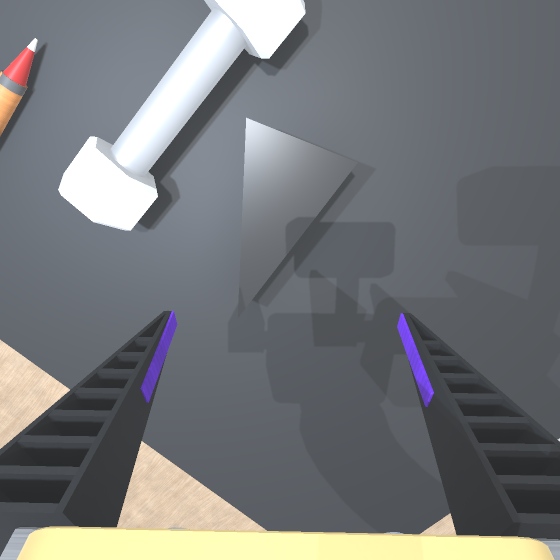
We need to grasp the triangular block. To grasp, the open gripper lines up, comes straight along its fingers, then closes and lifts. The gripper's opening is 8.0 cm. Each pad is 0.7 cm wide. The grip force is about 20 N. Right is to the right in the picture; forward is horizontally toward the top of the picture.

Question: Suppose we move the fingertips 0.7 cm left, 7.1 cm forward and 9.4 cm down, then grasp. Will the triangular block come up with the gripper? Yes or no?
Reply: No
